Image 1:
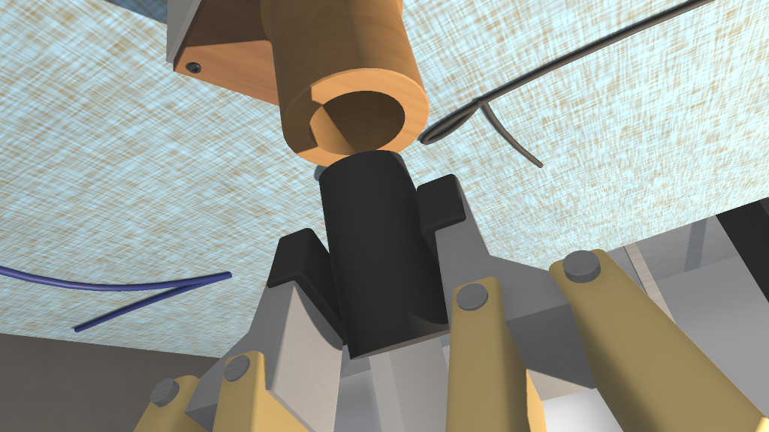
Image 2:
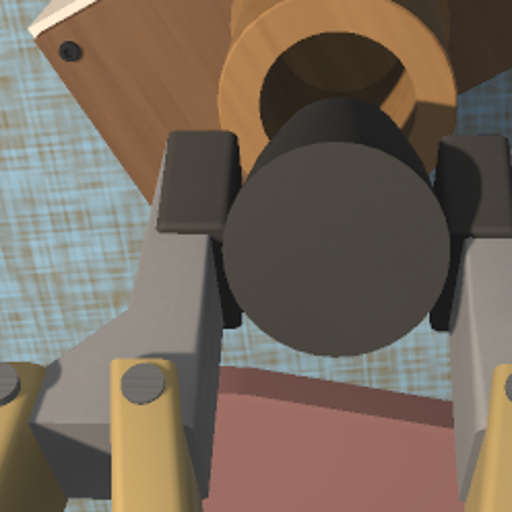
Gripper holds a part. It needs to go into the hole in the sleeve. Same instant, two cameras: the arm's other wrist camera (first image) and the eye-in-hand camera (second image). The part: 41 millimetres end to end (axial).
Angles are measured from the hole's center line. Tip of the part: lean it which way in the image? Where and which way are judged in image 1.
Right

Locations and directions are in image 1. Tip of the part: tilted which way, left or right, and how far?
3° to the left

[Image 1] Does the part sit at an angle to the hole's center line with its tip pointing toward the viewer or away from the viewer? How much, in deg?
10 degrees toward

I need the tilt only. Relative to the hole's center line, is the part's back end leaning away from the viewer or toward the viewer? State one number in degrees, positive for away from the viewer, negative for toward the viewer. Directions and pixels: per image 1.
10

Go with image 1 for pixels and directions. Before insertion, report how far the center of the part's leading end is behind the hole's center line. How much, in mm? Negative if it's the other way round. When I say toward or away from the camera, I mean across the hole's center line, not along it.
-2.7

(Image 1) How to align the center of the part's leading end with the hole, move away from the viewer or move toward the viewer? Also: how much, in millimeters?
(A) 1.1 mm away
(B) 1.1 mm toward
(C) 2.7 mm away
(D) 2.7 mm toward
C

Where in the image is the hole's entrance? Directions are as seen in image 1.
(357, 125)

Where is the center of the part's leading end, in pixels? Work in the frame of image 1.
(361, 172)

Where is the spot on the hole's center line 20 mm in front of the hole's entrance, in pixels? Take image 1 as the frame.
(372, 190)

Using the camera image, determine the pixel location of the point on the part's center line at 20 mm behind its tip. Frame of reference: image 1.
(383, 250)

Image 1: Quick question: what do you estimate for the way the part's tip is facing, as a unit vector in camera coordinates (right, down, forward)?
[-0.26, -0.91, 0.31]

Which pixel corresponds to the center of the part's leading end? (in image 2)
(340, 165)

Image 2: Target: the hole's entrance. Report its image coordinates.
(337, 107)

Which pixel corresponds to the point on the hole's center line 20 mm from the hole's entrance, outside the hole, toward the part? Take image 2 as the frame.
(336, 158)

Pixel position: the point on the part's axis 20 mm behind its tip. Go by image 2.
(339, 202)

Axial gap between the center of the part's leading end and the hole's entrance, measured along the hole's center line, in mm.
16.0 mm

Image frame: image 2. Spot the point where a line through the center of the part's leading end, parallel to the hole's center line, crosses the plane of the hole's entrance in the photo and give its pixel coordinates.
(341, 125)

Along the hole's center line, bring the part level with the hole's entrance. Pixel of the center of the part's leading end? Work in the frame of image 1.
(350, 120)

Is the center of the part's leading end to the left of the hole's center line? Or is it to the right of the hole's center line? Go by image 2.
Right

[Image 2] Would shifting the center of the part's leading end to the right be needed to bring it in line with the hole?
No
